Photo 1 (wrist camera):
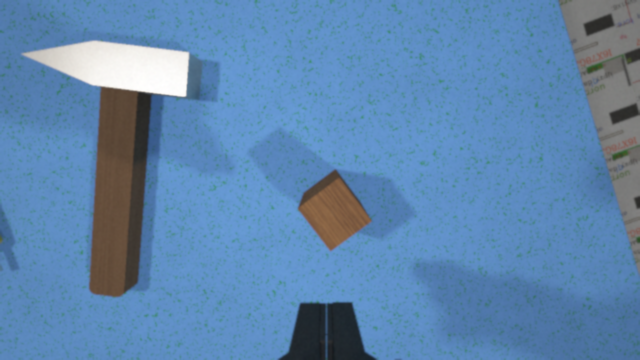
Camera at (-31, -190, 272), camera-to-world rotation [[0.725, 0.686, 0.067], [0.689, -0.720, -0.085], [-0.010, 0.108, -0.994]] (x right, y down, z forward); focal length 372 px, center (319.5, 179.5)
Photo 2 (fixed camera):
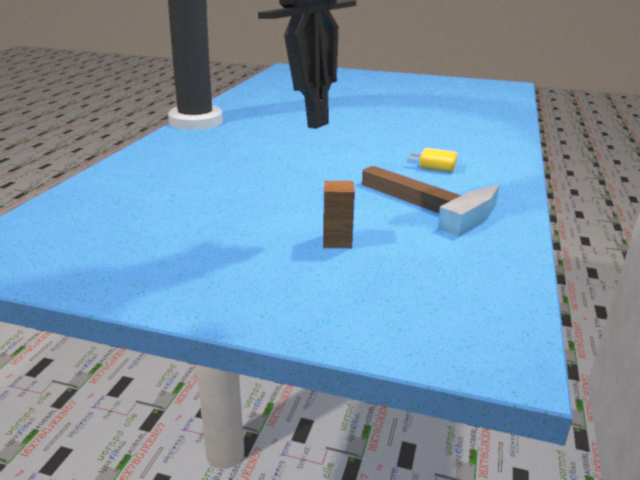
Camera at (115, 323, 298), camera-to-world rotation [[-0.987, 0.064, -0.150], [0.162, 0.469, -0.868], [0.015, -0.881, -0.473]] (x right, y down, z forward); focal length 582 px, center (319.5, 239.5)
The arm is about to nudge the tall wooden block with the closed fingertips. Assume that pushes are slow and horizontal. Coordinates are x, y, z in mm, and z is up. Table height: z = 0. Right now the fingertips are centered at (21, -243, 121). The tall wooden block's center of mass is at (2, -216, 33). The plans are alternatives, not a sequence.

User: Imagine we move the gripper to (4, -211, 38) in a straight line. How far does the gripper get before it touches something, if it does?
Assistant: About 61 mm

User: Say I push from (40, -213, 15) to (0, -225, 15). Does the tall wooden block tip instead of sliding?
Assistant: No

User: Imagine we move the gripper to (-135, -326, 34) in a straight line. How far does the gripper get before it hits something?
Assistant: All the way

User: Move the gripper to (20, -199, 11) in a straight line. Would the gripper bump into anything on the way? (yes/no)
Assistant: yes
